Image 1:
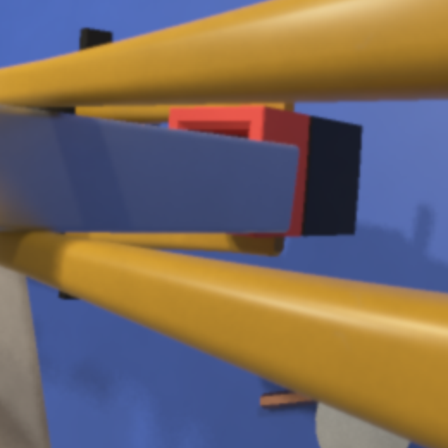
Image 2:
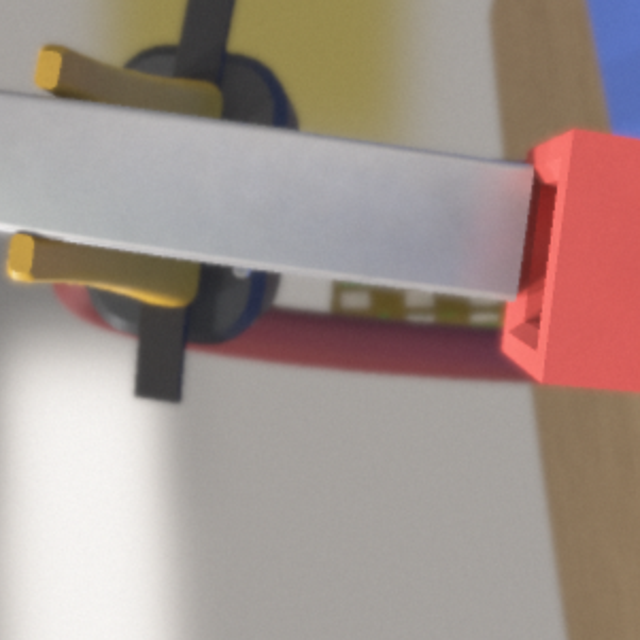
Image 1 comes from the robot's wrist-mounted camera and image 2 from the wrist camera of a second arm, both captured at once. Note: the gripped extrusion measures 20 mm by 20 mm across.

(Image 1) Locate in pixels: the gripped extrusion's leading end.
[260, 184]

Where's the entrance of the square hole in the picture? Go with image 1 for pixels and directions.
[209, 168]

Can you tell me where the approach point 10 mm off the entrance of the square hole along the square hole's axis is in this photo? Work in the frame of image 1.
[184, 166]

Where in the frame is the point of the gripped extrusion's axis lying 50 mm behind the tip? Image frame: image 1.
[109, 173]

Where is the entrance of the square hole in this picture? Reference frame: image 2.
[531, 252]

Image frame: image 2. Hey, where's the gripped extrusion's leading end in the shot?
[514, 230]

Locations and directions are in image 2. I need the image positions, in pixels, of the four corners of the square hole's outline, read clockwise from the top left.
[528, 182], [555, 174], [535, 334], [510, 319]

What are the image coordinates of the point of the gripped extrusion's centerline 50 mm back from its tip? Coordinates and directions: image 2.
[189, 185]

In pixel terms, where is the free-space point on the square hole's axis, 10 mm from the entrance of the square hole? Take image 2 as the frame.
[459, 243]

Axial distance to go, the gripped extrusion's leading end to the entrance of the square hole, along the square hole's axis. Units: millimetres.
0.2 mm

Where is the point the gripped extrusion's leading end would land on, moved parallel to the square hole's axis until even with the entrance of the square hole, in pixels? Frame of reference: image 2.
[515, 230]

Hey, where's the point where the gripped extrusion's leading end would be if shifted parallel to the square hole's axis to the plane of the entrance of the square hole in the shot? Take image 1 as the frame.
[260, 184]

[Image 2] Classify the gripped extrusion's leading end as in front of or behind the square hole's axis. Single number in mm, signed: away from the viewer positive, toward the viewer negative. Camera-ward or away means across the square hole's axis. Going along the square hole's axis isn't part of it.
16.1

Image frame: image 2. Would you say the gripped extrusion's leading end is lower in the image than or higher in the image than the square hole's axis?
Higher

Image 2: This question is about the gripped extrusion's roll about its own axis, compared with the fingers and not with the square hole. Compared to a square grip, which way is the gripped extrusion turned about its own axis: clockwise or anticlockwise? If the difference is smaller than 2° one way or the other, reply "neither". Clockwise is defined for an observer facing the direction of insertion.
Clockwise

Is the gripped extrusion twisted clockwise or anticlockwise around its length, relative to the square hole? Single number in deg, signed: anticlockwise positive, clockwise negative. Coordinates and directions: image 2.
-4

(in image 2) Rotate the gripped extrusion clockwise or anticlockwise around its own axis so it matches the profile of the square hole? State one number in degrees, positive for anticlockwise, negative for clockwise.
4
